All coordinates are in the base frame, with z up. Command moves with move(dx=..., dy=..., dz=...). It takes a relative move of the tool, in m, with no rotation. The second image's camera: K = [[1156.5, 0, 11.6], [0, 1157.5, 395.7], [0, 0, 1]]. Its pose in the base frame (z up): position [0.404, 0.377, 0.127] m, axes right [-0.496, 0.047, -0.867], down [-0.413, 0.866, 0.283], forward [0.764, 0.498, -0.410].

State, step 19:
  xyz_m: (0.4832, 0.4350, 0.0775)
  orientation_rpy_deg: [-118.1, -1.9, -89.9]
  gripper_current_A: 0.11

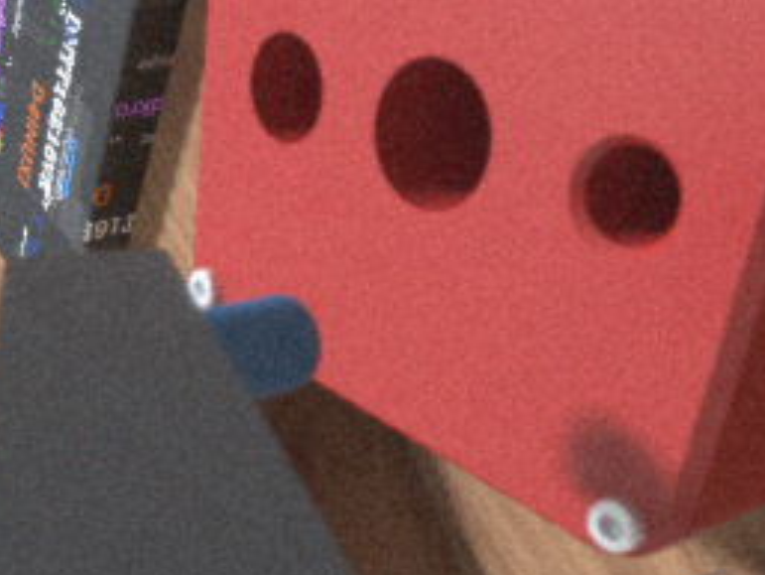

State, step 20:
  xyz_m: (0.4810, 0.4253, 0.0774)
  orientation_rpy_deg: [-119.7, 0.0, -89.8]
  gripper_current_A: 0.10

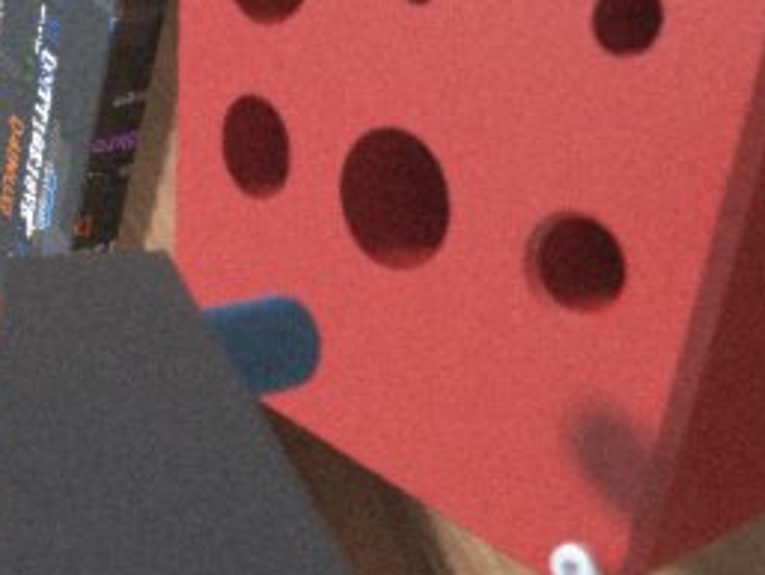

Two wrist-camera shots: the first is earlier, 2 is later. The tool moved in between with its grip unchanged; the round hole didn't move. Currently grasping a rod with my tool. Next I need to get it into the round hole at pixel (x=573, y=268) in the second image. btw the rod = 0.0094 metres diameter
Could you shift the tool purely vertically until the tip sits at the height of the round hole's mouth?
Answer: move(dx=0.0000, dy=0.0000, dz=-0.0241)
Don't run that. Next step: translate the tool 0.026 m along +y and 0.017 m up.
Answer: move(dx=0.0000, dy=0.0260, dz=0.0170)
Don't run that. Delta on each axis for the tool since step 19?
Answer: (-0.0022, -0.0097, -0.0001)
